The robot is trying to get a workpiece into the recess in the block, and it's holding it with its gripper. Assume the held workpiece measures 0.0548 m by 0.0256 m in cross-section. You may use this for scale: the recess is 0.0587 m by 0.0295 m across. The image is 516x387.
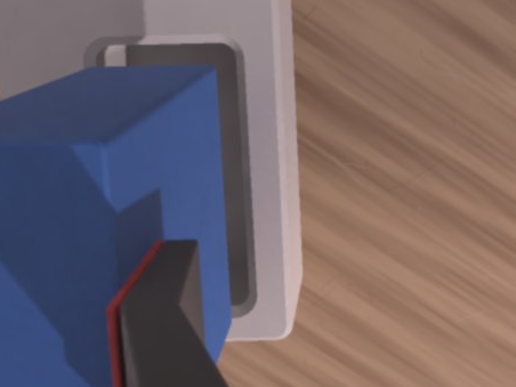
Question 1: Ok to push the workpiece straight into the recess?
Yes. It's lined up and straight, so guide it straight in.
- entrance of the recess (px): (172, 182)
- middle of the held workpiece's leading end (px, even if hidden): (160, 201)
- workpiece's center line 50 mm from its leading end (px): (75, 302)
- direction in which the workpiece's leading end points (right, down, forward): [0.00, -0.20, 0.98]
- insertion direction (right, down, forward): [0.00, -0.21, 0.98]
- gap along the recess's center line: 1.14 cm
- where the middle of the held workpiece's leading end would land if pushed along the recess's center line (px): (173, 186)
